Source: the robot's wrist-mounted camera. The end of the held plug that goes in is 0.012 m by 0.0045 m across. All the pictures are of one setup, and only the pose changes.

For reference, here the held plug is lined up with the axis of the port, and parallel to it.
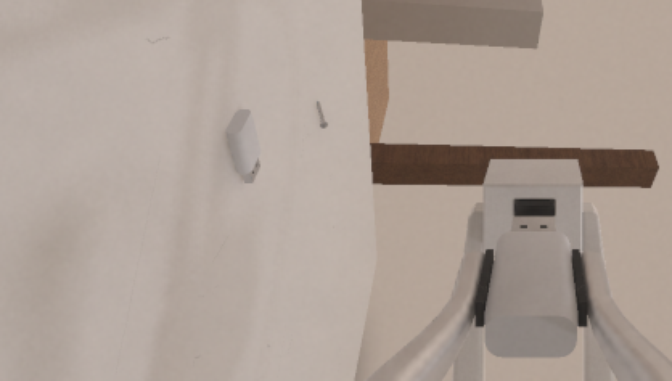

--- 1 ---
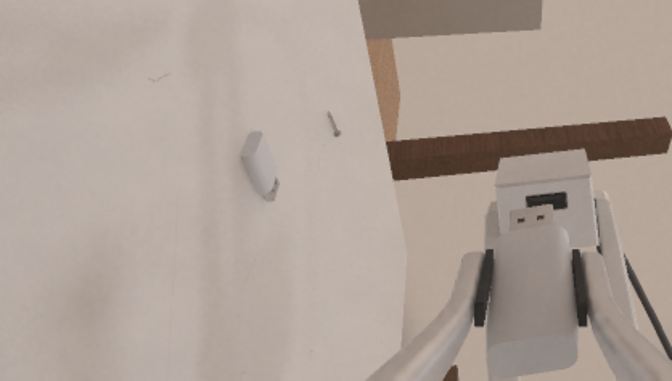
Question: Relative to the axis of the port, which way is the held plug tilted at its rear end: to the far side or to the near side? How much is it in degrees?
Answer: Far side, 7 degrees

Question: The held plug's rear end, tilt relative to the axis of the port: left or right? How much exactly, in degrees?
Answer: Right, 1 degree

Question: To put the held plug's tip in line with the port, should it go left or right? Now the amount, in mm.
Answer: Right, 4.2 mm

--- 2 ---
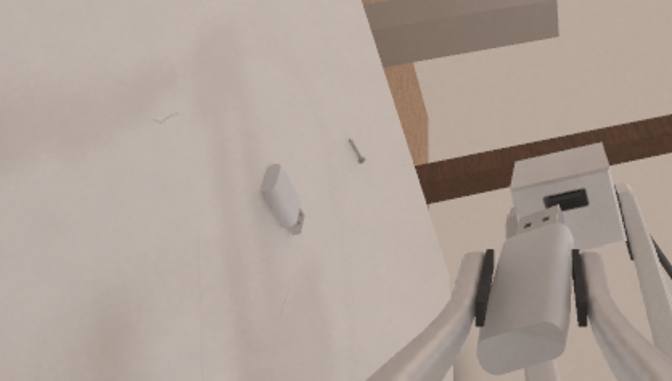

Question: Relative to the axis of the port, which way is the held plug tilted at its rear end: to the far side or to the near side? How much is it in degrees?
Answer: Far side, 4 degrees

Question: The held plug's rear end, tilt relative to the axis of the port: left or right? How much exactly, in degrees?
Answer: Left, 4 degrees

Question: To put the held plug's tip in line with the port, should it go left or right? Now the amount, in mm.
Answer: Right, 7.0 mm

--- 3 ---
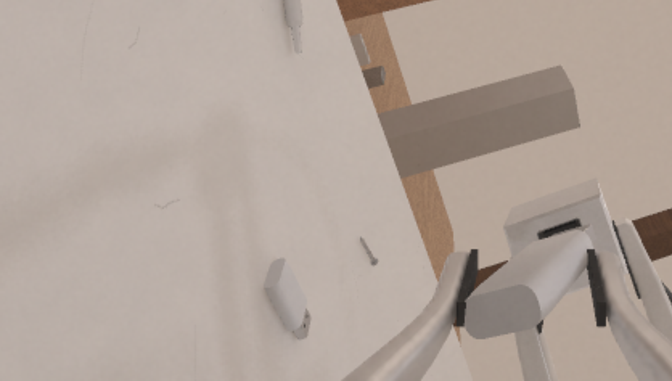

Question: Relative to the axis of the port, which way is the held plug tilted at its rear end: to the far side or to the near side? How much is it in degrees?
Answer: Far side, 2 degrees

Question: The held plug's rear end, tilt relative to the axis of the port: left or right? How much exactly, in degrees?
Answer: Left, 19 degrees

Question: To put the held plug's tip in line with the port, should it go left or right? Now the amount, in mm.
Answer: Left, 4.0 mm

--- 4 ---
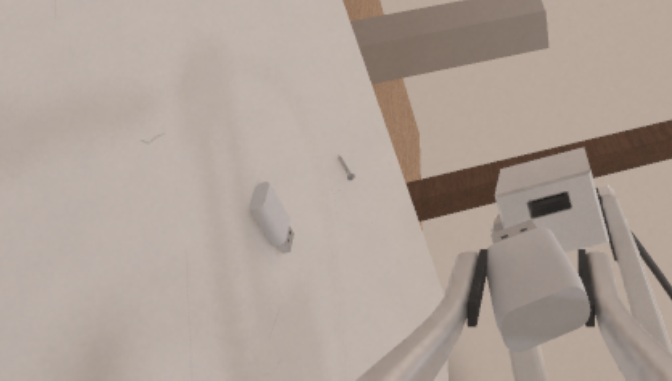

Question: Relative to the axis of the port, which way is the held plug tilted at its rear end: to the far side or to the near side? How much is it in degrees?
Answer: Near side, 7 degrees

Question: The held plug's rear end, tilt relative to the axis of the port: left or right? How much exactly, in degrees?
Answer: Right, 11 degrees

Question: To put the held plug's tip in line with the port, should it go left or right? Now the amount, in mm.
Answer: Right, 10.2 mm

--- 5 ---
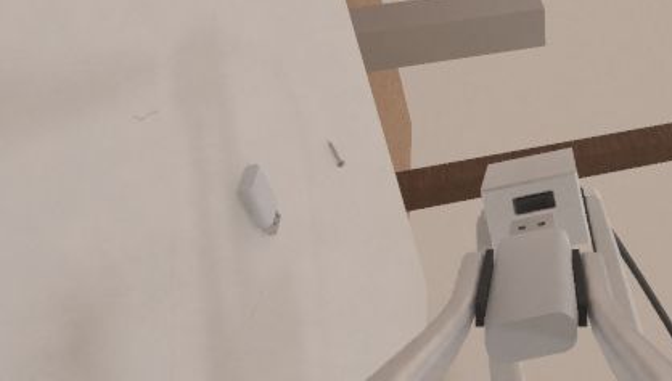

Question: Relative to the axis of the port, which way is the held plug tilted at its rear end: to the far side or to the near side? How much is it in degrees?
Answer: 0 degrees

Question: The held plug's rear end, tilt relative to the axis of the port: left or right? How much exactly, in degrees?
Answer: 0 degrees

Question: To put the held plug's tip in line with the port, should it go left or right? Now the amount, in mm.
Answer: 0.0 mm

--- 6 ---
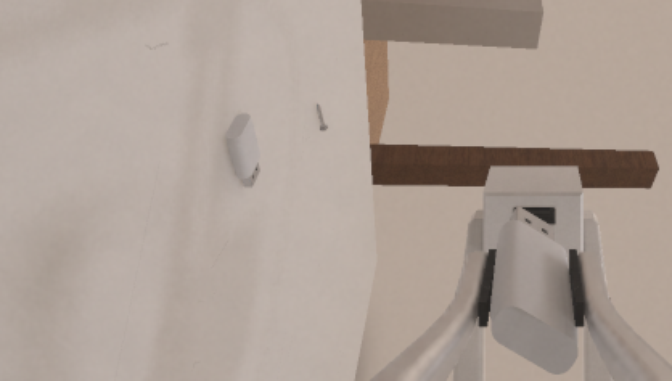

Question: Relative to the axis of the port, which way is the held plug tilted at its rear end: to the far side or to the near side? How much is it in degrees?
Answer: Far side, 2 degrees

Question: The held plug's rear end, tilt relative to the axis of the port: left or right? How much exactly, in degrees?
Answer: Right, 2 degrees

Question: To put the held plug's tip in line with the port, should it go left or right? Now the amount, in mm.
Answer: Right, 0.7 mm

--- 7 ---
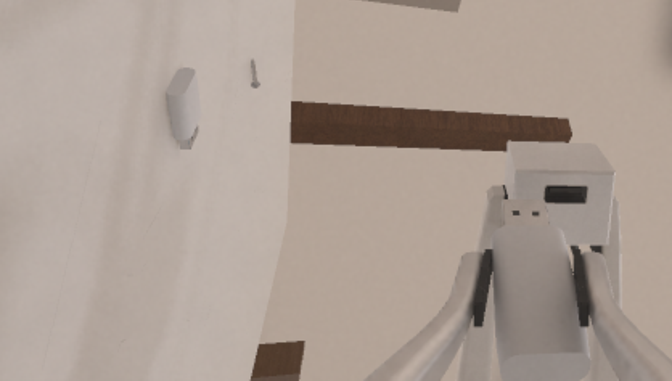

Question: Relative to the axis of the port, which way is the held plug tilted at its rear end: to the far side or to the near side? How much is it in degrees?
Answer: Far side, 11 degrees

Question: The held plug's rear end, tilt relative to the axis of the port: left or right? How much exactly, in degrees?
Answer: Left, 5 degrees

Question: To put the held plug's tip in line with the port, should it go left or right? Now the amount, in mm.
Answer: Right, 12.5 mm
